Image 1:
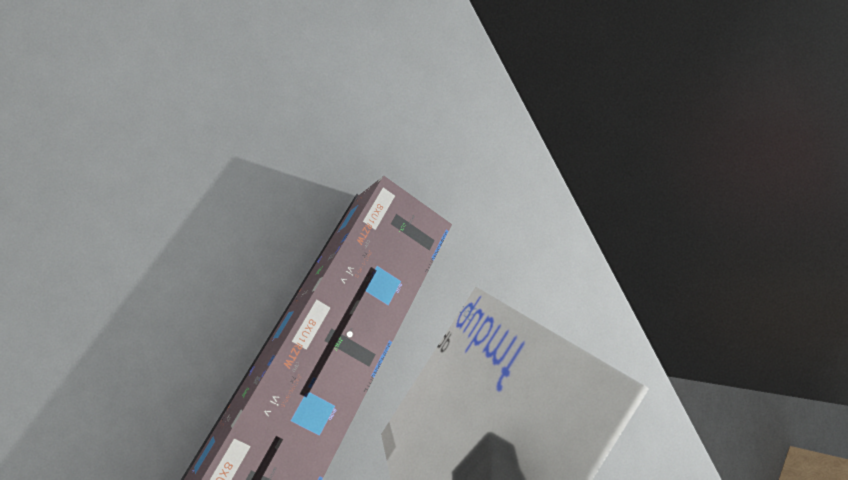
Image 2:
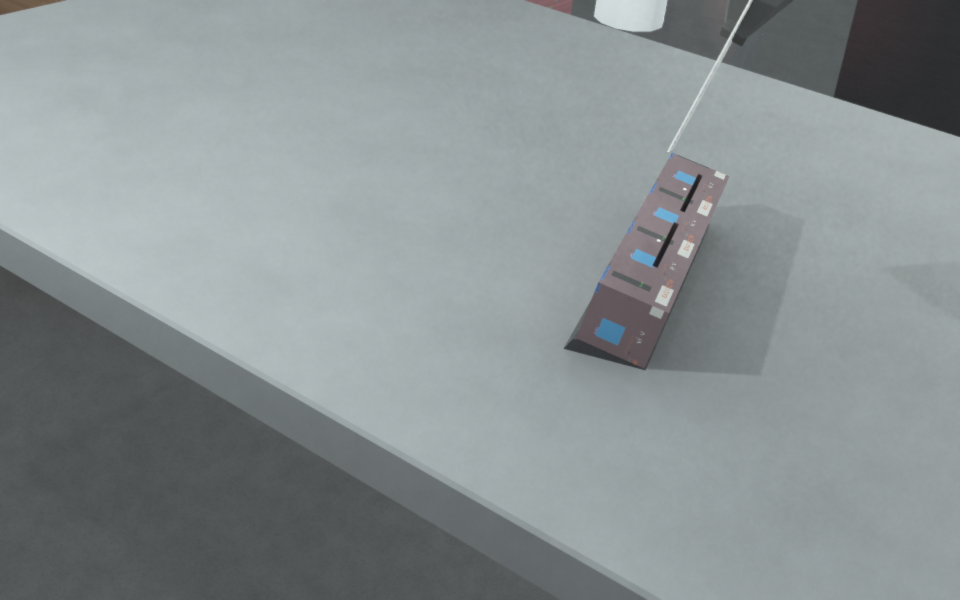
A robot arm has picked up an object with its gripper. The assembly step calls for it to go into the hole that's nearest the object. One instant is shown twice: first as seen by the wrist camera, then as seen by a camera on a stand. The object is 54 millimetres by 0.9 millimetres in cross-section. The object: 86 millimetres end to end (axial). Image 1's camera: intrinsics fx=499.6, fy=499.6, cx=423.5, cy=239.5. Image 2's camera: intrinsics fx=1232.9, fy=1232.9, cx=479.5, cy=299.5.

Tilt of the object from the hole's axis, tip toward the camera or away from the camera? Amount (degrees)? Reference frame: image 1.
14 degrees away
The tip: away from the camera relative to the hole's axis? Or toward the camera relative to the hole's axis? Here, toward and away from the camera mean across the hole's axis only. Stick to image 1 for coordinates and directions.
Away
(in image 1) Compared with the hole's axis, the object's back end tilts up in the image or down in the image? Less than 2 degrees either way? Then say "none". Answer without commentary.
Down
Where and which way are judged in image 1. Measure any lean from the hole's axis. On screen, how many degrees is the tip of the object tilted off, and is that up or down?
16°, up
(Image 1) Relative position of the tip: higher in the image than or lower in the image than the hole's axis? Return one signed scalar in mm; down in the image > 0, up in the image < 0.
+9.8
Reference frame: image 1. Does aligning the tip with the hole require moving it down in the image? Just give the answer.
No
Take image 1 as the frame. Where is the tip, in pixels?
(429,360)
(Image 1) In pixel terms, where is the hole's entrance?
(340,328)
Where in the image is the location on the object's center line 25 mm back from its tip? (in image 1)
(448,390)
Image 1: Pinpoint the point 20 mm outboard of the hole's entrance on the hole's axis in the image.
(356,328)
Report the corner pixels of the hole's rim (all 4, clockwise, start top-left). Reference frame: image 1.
(370,266), (377,270), (306,397), (299,394)
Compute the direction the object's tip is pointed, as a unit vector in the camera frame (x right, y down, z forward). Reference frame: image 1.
[-0.18, -0.08, 0.98]
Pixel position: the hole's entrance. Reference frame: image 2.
(666,244)
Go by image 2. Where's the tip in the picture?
(670,149)
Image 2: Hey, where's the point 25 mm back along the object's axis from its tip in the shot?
(694,106)
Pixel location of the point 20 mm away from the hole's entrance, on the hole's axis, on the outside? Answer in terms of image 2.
(679,213)
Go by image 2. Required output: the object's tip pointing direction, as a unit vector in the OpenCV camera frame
[-0.45, 0.86, 0.24]
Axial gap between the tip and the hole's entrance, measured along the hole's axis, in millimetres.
50.8 mm
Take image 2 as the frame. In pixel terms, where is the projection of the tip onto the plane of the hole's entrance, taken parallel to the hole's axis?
(637,229)
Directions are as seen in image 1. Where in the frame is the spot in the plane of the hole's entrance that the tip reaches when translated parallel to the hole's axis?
(373,355)
